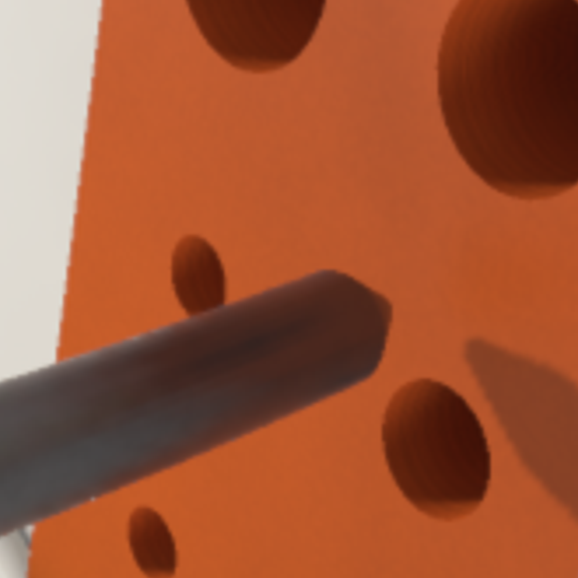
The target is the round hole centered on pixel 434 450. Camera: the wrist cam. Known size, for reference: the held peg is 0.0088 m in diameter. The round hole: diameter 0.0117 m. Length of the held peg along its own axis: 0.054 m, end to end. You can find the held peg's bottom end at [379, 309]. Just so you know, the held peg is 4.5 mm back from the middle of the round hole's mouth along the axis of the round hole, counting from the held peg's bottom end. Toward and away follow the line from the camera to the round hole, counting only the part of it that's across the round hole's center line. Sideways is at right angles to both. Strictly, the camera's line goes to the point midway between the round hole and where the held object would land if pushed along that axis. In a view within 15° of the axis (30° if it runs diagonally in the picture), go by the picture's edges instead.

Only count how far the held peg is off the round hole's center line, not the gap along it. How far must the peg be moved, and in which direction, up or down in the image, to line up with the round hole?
11.6 mm down
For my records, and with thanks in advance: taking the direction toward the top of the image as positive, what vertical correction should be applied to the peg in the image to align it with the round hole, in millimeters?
-11.6 mm
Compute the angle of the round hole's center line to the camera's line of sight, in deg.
48°
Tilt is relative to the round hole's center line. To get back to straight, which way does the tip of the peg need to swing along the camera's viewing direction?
Toward the camera
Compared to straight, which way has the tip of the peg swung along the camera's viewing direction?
Away from the camera
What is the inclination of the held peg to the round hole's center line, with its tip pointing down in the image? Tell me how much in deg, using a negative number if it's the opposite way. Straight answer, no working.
-5
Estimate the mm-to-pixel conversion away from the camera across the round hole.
8.8
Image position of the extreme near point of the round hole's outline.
[485, 435]
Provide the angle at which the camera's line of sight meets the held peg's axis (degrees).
40°
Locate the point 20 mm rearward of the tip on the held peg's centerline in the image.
[195, 385]
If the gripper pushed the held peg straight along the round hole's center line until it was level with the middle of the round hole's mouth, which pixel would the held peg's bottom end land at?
[422, 297]
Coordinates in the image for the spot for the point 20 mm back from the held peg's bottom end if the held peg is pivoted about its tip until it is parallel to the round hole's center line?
[162, 371]
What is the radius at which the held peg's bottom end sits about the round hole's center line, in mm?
12.3 mm
